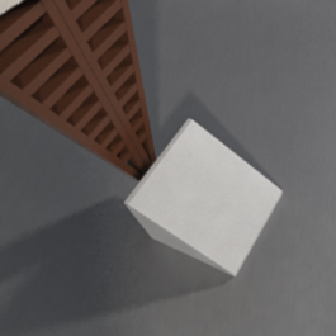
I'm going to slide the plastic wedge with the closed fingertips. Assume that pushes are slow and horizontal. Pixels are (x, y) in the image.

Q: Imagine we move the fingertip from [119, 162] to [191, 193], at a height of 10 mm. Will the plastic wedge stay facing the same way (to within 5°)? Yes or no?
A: Yes
